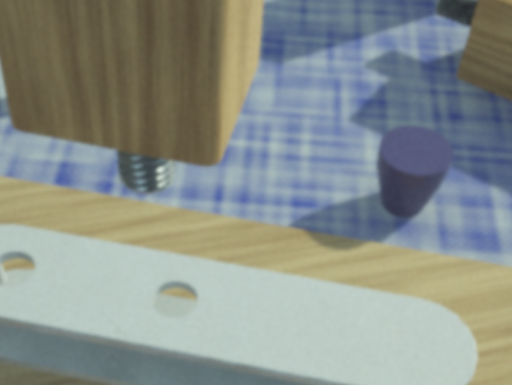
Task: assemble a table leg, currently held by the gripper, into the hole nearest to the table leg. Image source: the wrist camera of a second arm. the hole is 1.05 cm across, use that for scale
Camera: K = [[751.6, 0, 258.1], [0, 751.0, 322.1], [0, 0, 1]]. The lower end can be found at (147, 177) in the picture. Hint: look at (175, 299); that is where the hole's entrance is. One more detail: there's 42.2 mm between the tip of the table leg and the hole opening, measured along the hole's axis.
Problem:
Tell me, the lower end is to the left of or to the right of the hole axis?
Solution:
Left
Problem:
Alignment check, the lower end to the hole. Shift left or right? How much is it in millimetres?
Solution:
Right, 3.1 mm
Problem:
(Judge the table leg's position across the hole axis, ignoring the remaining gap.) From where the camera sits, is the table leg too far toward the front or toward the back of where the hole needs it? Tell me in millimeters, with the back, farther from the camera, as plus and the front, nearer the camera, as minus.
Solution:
-5.1 mm
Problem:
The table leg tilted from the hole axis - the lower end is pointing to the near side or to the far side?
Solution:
Near side
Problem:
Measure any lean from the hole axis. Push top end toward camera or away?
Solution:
toward
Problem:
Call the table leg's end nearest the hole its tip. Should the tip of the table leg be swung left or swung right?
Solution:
It should be swung right.
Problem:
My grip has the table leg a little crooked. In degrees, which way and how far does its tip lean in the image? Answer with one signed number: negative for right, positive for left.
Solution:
3°
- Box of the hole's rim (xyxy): [151, 281, 198, 317]
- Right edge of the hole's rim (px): (198, 296)
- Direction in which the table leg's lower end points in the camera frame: [-0.08, 0.65, 0.76]
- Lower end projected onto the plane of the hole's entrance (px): (162, 318)
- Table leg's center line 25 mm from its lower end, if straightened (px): (133, 53)
